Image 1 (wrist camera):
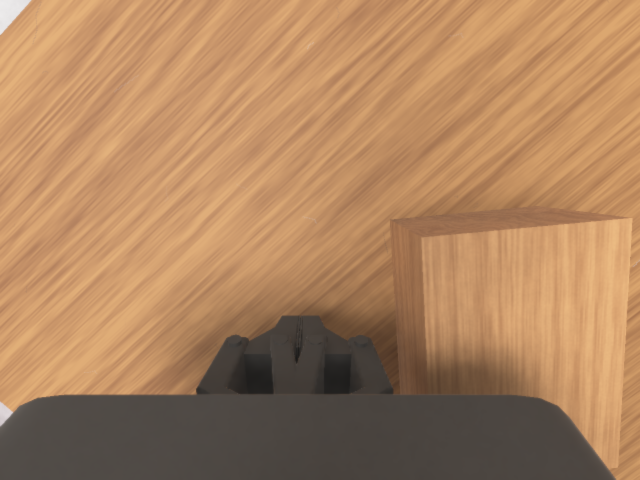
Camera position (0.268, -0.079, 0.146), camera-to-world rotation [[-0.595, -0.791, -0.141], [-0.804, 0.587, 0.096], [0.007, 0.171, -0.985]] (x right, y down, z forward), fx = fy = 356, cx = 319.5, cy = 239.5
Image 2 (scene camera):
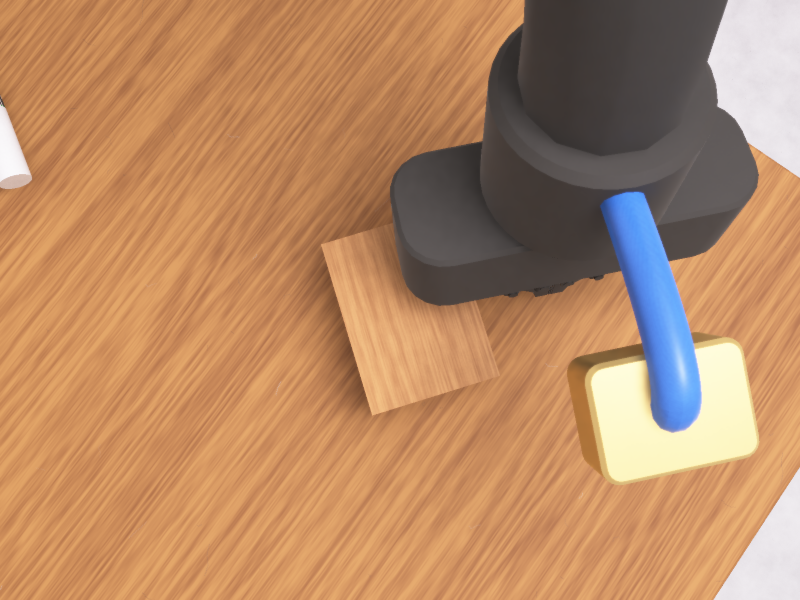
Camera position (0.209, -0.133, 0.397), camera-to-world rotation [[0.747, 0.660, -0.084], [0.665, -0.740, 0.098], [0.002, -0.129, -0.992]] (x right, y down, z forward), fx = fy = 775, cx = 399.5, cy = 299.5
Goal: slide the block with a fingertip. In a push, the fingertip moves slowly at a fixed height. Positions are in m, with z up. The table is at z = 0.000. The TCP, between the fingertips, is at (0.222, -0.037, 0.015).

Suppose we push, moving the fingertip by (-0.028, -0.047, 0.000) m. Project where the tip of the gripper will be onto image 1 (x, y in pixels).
(441, 324)

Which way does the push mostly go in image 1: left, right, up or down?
right

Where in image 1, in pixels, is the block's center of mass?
(490, 329)

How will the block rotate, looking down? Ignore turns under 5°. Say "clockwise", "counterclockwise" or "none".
none
